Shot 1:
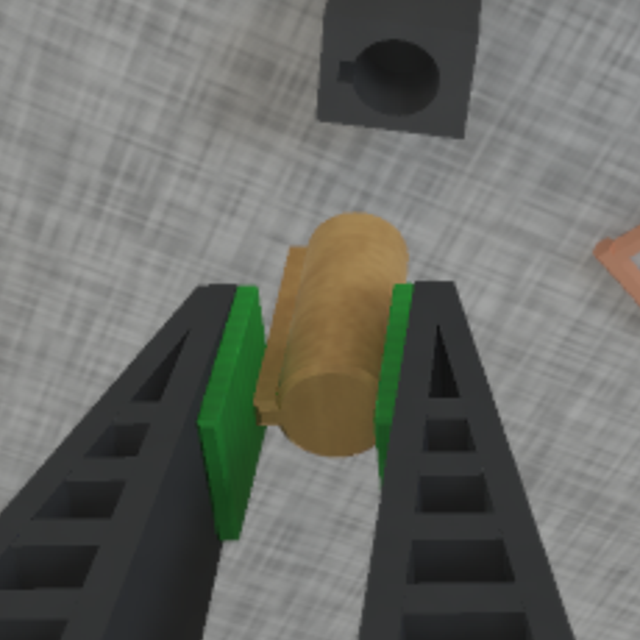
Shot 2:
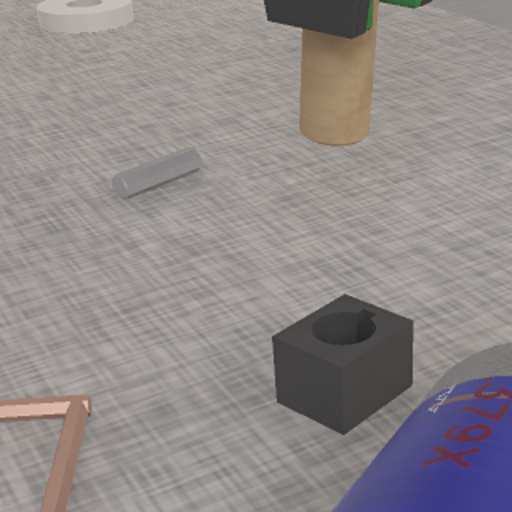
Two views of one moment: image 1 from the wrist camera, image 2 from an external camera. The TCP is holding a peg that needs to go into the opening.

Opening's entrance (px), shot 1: x=395, y=78
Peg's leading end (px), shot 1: x=358, y=252
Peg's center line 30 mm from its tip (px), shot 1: x=337, y=387
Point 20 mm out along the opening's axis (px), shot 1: x=385, y=148
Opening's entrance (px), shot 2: x=343, y=328
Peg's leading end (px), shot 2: x=334, y=133
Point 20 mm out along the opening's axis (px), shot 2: x=341, y=243
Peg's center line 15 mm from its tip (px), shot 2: x=338, y=56
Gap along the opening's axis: 42.1 mm
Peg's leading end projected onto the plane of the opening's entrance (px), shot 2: x=339, y=321
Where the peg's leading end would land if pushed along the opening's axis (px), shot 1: x=383, y=91
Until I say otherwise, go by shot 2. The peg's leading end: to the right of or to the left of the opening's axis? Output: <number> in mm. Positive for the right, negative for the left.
-0.8
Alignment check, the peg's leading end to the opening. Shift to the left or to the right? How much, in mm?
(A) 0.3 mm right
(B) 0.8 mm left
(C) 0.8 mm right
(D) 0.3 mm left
C
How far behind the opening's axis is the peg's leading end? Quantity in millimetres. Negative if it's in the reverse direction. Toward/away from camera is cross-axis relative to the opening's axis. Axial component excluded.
+3.0
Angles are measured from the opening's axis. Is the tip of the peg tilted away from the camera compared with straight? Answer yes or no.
yes
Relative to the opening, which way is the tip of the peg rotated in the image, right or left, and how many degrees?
Left, 4 degrees
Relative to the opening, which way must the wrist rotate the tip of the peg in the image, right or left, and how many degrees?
Right, 4 degrees
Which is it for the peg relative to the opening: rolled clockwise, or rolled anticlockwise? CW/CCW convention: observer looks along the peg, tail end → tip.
Anticlockwise
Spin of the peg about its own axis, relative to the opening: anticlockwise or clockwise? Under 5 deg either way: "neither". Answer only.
Anticlockwise
